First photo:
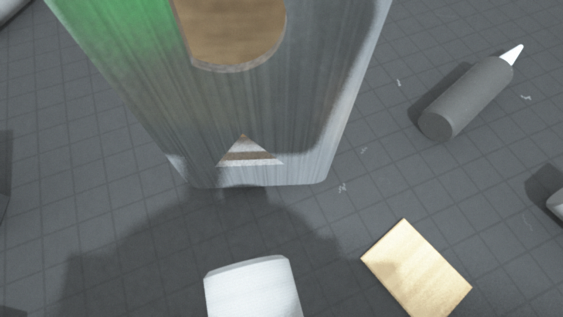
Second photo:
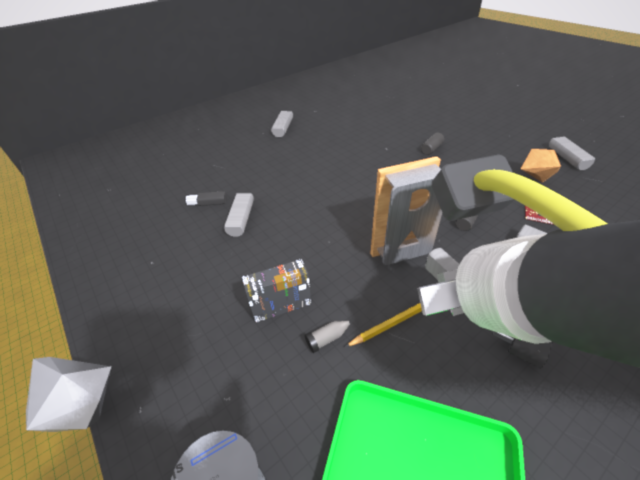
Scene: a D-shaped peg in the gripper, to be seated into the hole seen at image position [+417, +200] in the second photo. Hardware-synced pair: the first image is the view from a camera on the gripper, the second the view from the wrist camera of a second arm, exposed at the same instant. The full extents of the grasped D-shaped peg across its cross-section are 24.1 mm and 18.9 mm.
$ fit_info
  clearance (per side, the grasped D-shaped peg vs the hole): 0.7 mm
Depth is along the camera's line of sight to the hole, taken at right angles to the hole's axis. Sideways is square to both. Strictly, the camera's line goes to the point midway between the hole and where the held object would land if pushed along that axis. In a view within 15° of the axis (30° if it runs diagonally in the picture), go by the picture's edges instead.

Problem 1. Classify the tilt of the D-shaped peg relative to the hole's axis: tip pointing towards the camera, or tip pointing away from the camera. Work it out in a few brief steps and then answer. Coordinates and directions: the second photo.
If it were straight, the D-shaped peg would be seen about 58° from end-on
It's seen about 66° from end-on
Its back end leans 66 - 58 = 8° away from the camera, so its tip points towards the camera
Answer: towards

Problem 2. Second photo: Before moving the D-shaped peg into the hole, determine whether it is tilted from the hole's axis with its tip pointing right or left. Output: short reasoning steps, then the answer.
Tip at (431, 257)
10 mm back along its center line: (439, 264)
If it were straight, that would be at (437, 264)
The difference has a component of 1.8 px right
At about 1.12 px/mm, that's 1.8 / 1.12 = 1.6 mm
Its back end leans asin(1.6 / 10) = 9° that way, so its tip points left
Answer: left

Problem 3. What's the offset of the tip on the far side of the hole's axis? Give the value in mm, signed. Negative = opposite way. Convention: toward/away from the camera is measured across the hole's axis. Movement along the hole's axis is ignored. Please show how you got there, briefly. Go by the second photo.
The second photo: tip at (431, 257), hole at (417, 200)
The first photo: tip at (240, 268), hole at (218, 23)
Let g be the gap along the axis, d the offset away from the second photo's camera, and s the offset to the right in the second photo
s ≈ -22.2 mm
In the second photo it looks 49.7 mm out along the axis: 0.76 g + 0.65 d + 0.03 s = 49.7
In the first photo it looks 10.1 mm across the axis (right is positive): 0.76 d + 0.65 s = 10.1
Solving: g = 38.7 mm, d = 32.3 mm
Answer: 32.3

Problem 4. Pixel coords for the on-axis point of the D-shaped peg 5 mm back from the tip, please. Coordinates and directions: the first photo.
(244, 289)

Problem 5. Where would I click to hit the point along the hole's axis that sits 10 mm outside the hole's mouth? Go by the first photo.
(214, 62)

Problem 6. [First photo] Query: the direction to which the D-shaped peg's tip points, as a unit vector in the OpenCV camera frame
[-0.26, -0.87, 0.42]

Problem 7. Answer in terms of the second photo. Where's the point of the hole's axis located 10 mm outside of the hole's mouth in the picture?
(423, 206)

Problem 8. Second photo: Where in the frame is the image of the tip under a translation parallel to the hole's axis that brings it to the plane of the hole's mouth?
(411, 230)

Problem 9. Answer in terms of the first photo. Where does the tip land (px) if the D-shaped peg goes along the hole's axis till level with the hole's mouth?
(242, 134)
